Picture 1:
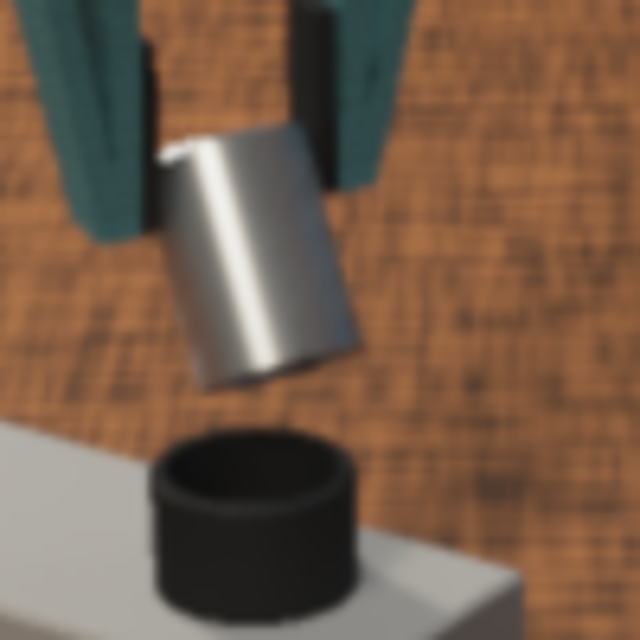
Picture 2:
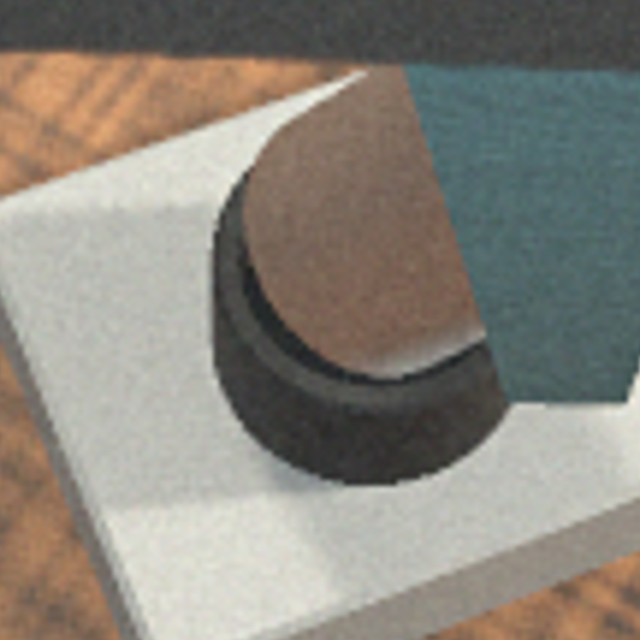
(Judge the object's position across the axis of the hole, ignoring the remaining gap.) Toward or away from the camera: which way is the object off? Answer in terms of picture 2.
Toward the camera
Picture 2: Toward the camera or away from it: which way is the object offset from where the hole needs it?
Toward
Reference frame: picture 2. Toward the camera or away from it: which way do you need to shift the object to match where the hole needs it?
Away
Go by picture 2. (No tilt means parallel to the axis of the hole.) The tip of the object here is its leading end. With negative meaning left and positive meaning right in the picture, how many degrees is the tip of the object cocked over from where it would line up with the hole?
-32°
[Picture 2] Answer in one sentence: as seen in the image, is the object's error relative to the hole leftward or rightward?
Its error is leftward.
